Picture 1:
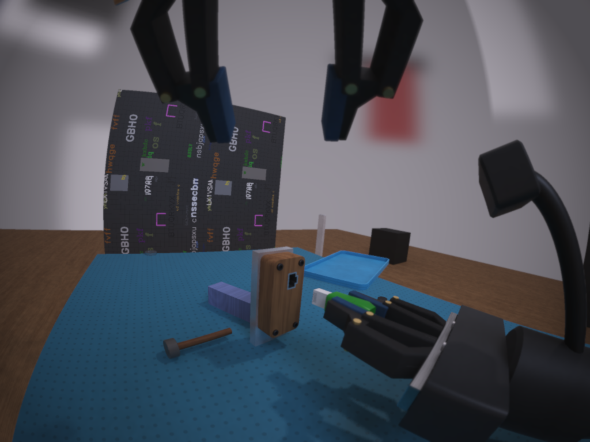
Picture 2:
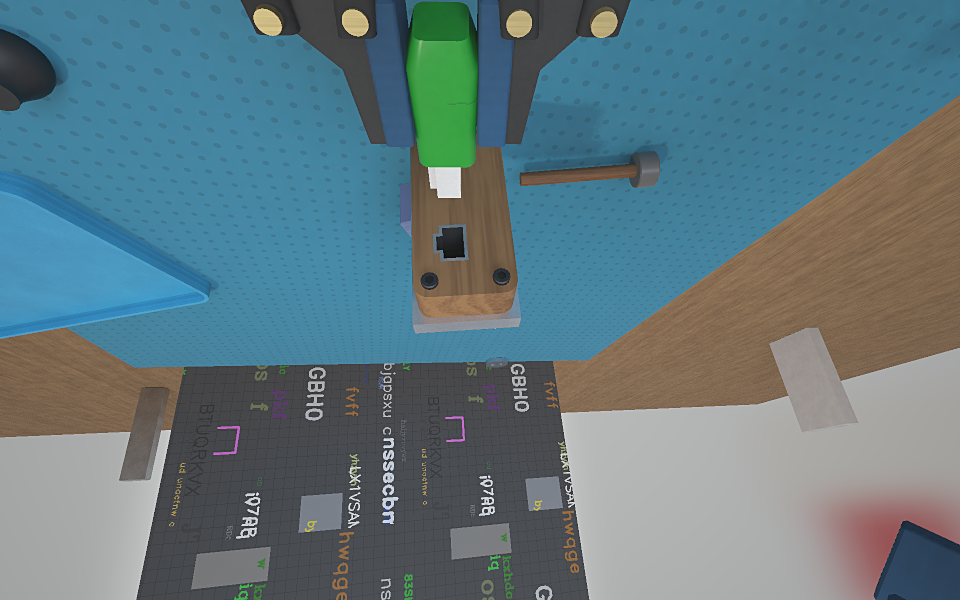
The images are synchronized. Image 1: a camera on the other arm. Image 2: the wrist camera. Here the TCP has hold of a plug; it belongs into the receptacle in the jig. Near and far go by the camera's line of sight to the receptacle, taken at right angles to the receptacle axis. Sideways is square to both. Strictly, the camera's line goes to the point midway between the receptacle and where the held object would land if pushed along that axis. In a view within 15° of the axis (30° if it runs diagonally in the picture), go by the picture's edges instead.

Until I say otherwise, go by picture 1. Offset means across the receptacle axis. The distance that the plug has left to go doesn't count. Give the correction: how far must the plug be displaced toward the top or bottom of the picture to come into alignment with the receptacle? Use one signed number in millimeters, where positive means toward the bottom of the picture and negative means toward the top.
-4 mm

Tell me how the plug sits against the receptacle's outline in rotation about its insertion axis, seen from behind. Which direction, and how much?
Clockwise, 3 degrees

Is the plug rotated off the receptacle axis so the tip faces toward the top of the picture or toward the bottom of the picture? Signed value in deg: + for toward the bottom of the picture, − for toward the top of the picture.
2

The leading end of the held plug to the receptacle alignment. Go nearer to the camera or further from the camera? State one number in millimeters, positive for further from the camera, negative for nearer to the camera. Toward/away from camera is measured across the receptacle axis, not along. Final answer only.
-2

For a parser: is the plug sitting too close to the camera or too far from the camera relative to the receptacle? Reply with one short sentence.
It is too far from the camera.

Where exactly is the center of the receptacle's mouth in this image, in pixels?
(291, 280)

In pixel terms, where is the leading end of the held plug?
(315, 295)

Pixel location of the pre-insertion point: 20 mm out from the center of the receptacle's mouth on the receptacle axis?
(309, 288)

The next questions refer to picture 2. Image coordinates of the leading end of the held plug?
(449, 182)

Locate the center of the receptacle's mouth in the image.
(453, 242)

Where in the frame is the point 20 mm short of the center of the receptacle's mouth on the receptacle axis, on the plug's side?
(451, 207)

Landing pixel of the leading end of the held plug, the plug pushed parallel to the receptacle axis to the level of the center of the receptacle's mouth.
(452, 232)

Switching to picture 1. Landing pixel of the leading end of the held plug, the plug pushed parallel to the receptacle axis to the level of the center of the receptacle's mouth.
(291, 285)
